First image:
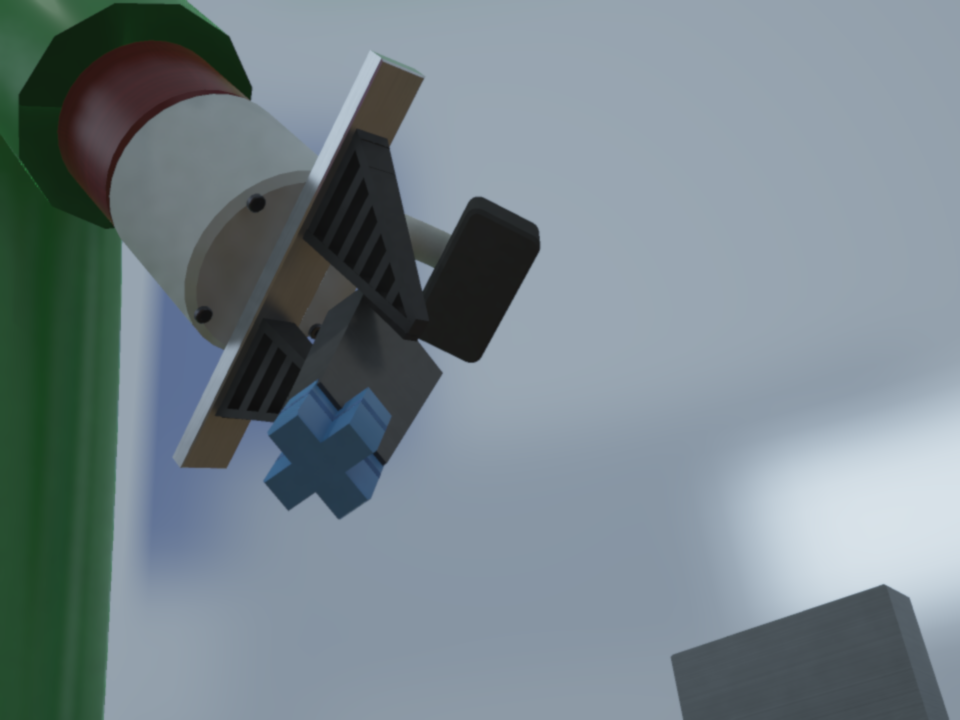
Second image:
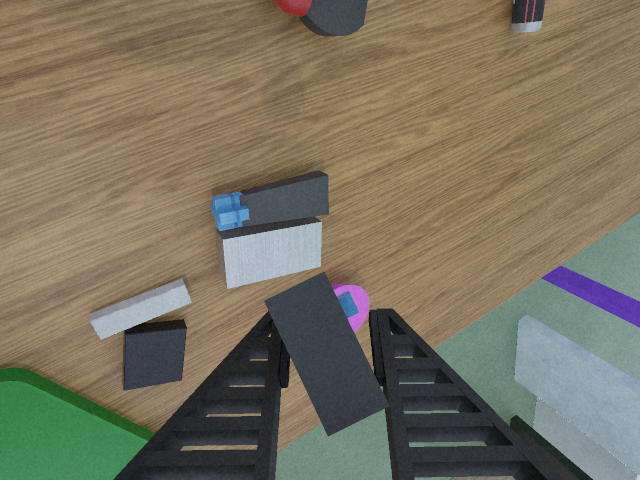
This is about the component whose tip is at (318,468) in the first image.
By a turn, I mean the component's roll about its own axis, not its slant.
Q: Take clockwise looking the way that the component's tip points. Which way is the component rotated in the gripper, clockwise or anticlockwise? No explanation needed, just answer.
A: anticlockwise
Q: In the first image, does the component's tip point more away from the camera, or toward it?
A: toward
